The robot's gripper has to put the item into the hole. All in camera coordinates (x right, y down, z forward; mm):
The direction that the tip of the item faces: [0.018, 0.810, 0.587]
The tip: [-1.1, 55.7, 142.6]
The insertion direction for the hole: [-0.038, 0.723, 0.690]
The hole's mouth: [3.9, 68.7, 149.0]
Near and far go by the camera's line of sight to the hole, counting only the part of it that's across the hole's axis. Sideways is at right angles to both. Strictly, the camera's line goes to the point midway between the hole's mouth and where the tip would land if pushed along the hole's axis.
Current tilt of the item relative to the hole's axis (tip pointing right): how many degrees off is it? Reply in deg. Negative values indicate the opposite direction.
4
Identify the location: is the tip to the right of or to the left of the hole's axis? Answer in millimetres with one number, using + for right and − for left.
-6.0
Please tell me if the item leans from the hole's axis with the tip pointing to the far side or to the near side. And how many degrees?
7° to the near side
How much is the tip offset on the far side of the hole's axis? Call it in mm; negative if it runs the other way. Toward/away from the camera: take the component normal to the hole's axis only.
3.7
